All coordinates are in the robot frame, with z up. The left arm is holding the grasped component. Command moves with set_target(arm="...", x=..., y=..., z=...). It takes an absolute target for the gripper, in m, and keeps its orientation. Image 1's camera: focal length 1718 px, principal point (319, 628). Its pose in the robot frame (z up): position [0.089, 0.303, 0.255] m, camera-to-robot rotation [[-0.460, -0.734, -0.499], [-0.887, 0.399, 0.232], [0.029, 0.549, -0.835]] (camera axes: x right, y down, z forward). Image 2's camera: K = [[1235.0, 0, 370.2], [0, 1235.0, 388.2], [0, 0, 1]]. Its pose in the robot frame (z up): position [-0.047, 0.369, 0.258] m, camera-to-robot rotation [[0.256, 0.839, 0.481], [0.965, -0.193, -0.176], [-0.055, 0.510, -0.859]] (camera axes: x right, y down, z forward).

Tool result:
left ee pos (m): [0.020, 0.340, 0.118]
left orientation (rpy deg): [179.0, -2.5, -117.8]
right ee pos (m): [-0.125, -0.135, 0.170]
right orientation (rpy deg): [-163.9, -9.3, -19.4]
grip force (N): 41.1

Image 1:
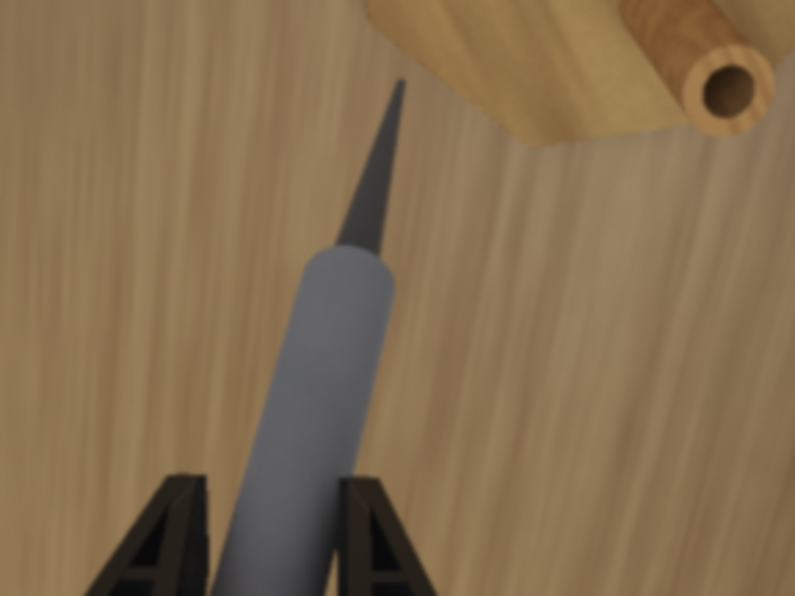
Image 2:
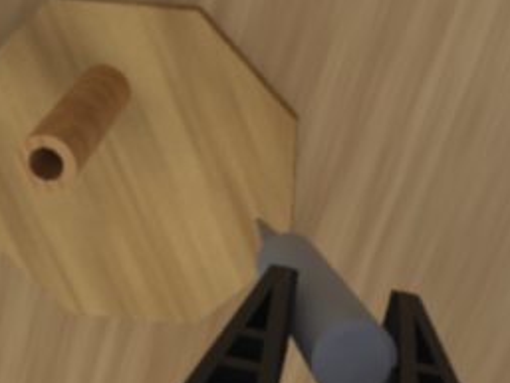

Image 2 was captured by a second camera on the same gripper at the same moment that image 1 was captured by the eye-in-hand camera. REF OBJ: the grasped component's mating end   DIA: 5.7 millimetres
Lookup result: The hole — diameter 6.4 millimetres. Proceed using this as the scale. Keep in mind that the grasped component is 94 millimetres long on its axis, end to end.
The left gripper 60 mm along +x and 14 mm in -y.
set_target(arm="left", x=0.080, y=0.326, z=0.118)

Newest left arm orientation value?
[179.0, -2.5, -117.8]

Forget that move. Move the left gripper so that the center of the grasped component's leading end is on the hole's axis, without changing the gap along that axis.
set_target(arm="left", x=0.001, y=0.306, z=0.118)
